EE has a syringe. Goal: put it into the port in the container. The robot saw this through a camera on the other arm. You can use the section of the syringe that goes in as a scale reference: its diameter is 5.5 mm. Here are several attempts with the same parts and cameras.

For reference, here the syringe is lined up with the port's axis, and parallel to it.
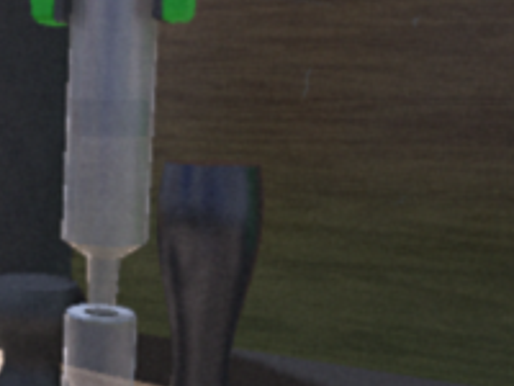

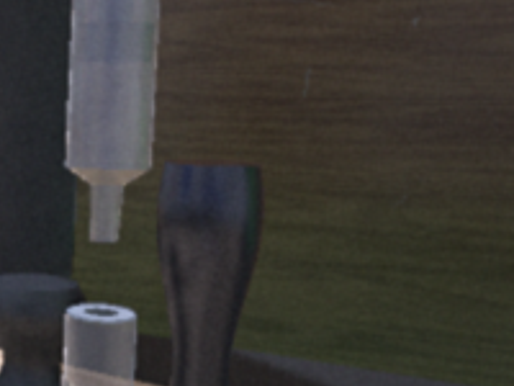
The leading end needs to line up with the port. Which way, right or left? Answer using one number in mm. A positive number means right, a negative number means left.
0

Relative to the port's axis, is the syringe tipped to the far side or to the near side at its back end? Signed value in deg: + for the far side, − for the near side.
2

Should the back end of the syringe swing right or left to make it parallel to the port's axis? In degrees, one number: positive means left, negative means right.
0

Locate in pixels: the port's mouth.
[101, 312]

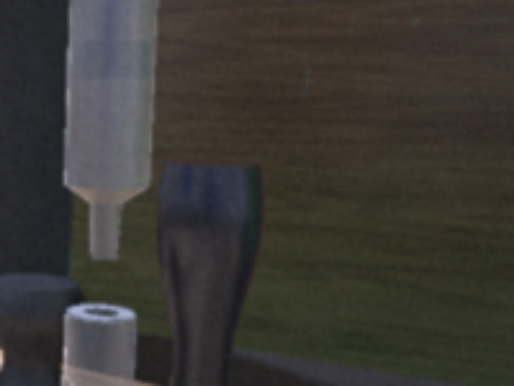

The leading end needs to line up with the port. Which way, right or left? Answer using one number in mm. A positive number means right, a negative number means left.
0

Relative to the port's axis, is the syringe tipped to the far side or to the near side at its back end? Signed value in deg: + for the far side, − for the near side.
0

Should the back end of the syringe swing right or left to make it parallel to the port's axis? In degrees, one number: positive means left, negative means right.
0

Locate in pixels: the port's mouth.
[101, 312]

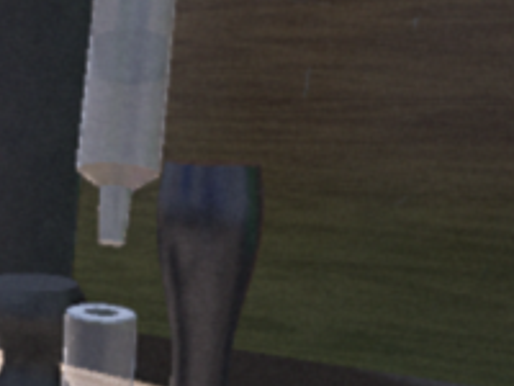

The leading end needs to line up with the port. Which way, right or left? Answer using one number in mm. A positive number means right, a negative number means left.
-1

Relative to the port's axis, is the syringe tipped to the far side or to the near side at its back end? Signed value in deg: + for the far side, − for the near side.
18

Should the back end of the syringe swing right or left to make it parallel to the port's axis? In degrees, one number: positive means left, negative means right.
3

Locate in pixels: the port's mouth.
[101, 312]

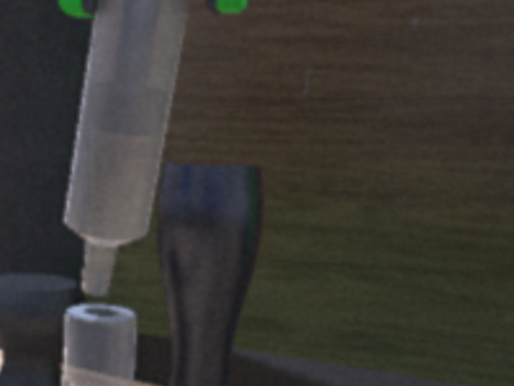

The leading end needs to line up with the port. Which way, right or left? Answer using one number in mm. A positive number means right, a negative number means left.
1

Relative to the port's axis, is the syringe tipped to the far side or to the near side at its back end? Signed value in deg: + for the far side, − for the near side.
-12

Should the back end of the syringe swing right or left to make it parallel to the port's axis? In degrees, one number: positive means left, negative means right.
6

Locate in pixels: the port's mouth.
[101, 312]

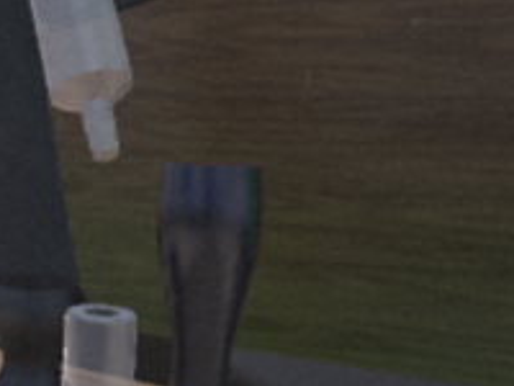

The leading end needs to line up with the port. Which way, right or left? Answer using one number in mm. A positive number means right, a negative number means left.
0

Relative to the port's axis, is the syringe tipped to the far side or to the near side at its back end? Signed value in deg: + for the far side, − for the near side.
29

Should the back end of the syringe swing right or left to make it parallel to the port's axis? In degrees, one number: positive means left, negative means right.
-13

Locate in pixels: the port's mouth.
[101, 312]
